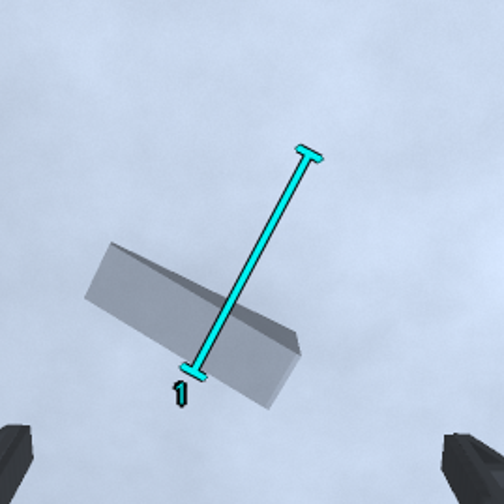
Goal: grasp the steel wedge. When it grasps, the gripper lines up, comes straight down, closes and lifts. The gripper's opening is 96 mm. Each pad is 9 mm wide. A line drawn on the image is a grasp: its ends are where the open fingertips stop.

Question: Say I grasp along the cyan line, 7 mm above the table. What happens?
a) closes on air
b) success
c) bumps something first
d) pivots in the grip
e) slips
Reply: b
